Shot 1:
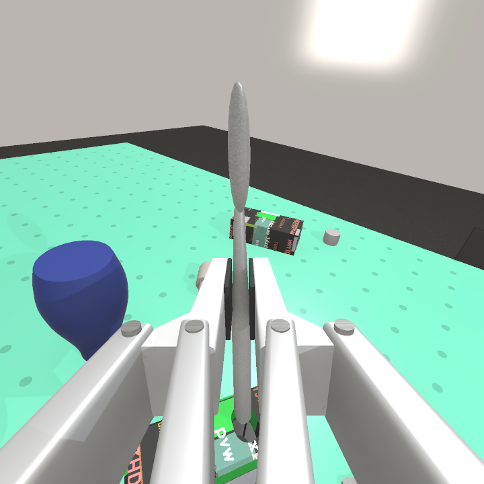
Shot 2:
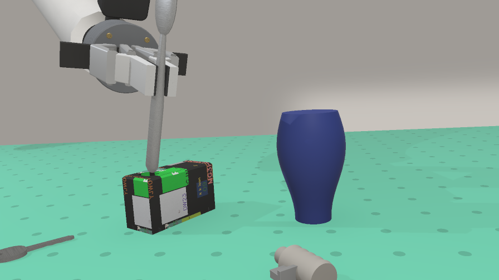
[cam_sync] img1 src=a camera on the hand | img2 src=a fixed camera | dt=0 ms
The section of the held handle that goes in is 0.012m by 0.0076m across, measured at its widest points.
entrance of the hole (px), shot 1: [245, 422]
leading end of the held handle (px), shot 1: [242, 417]
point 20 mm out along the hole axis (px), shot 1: [249, 401]
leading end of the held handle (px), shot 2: [151, 170]
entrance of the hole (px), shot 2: [149, 173]
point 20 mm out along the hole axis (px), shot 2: [146, 148]
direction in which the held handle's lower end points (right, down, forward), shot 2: [-0.15, 0.95, 0.28]
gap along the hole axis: 2 mm
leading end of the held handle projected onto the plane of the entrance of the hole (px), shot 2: [151, 173]
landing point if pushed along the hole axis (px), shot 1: [242, 419]
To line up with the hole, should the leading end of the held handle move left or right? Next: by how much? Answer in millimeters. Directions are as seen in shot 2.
left, 2 mm
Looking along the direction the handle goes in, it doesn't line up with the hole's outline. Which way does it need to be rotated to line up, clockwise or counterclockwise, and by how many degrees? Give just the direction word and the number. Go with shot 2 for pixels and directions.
counterclockwise 11
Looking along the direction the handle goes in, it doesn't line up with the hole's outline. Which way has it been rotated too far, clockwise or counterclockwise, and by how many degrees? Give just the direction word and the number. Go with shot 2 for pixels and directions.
clockwise 11
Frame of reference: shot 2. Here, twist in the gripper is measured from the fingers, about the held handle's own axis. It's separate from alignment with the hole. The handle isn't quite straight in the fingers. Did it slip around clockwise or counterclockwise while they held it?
It slipped around counterclockwise, 11 degrees.
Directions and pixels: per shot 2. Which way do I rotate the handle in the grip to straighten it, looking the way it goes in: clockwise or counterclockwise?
clockwise
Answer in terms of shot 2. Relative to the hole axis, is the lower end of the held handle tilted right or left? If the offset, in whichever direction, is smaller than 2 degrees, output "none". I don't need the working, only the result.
left
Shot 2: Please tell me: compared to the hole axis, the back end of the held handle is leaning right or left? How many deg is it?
right, 9 degrees
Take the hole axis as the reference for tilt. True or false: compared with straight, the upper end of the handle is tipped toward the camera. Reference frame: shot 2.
True
